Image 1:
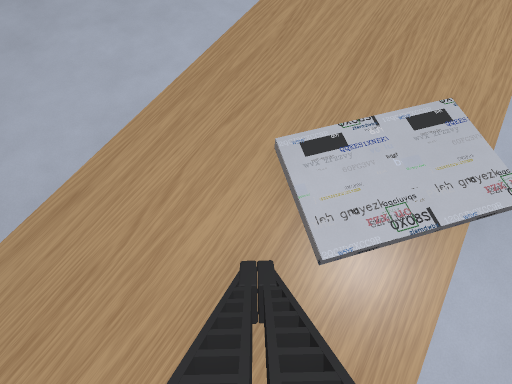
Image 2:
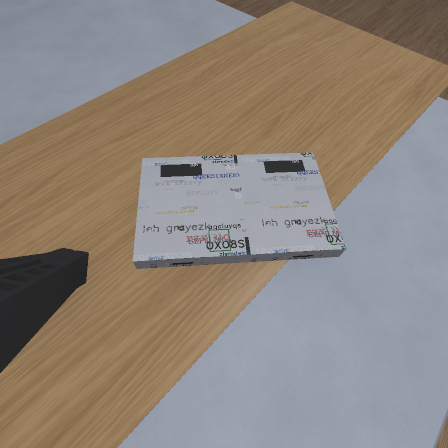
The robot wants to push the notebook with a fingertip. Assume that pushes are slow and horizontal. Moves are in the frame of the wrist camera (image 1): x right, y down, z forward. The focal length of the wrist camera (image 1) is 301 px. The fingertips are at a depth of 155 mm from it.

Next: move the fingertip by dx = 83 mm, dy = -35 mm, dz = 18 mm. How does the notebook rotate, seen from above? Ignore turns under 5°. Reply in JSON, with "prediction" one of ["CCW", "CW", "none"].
{"prediction": "CCW"}

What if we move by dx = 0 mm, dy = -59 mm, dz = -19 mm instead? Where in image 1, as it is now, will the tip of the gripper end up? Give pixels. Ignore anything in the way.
(257, 158)

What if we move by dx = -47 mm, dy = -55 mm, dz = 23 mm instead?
(178, 173)

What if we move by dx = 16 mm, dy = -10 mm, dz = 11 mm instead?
(286, 254)

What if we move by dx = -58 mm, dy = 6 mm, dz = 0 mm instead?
(144, 289)
